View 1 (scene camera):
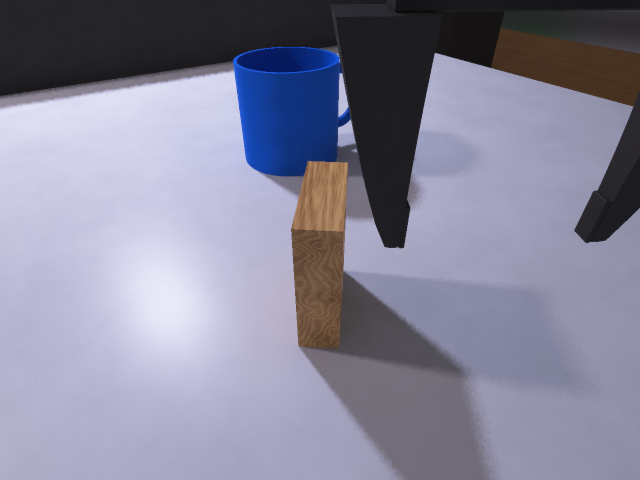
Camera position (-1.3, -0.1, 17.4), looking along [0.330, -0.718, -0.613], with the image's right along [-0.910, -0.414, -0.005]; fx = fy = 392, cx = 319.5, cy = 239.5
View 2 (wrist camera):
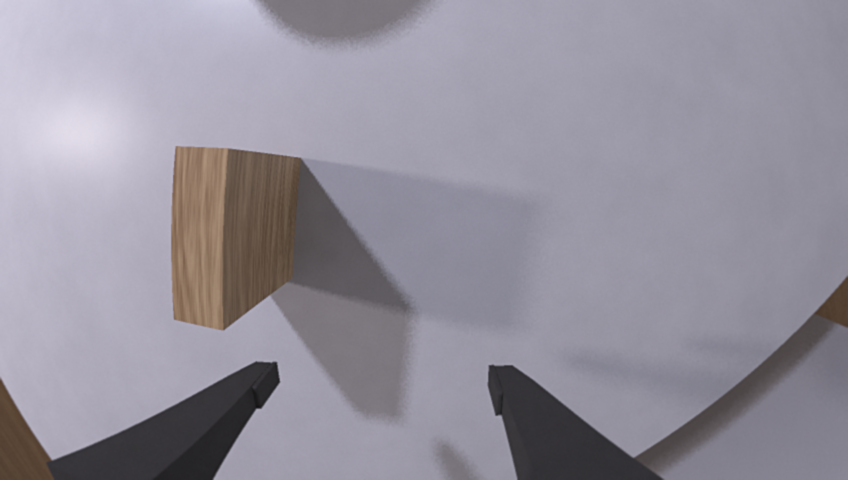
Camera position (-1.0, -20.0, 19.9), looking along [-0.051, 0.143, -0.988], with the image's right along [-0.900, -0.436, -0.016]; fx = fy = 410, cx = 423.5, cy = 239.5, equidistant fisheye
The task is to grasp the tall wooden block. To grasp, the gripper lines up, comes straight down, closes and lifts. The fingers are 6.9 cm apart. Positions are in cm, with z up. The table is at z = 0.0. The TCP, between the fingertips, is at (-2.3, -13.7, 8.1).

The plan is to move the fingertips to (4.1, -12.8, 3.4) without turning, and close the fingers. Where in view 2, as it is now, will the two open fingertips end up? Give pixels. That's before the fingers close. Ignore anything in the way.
(192, 275) and (329, 276)

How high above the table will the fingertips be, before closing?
3.4 cm

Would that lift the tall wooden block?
Yes.

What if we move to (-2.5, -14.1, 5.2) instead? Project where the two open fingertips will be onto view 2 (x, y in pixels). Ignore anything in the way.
(311, 333) and (487, 333)

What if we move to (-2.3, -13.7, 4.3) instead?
(310, 331) and (475, 331)

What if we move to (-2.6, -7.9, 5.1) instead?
(270, 437) and (419, 446)

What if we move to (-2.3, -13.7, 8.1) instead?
(279, 370) and (488, 373)

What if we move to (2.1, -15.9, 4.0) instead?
(239, 238) and (399, 235)

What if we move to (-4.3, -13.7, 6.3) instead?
(342, 373) and (526, 371)

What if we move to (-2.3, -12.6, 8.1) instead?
(270, 395) and (472, 401)

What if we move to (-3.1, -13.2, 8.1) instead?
(295, 391) and (501, 394)
